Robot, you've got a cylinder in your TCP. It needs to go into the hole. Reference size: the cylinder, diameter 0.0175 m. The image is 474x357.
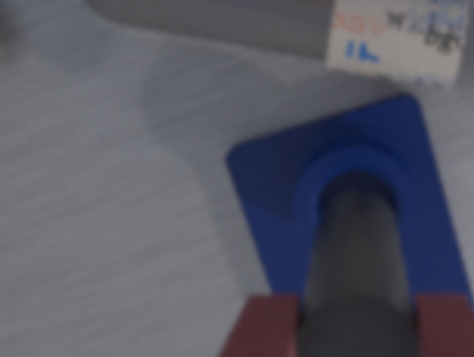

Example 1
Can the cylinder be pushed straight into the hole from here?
Yes. It's lined up and straight, so guide it straight in.
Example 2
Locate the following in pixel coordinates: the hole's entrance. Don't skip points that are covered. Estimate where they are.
(355, 210)
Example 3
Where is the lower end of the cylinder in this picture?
(357, 229)
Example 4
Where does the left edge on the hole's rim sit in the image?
(315, 210)
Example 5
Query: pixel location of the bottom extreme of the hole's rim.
(355, 248)
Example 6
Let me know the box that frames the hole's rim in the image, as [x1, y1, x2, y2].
[316, 170, 395, 248]
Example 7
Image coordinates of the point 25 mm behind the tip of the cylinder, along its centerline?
(357, 266)
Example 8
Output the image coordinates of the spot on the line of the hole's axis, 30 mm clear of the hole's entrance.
(355, 246)
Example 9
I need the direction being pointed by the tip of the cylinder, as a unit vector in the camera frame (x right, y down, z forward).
[0.00, -0.30, 0.95]
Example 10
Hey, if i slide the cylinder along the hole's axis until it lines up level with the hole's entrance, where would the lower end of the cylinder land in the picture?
(357, 208)
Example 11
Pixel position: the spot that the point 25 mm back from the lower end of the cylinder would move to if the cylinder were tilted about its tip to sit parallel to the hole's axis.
(357, 266)
